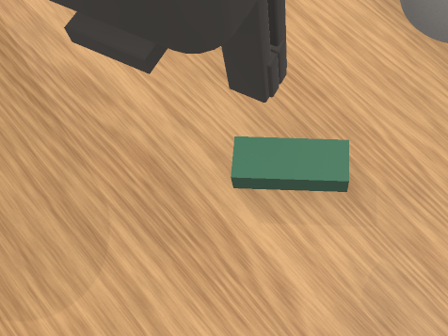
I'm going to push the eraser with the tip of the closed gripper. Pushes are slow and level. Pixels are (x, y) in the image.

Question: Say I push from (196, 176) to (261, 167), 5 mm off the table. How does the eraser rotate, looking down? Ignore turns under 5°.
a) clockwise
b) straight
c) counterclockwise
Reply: b
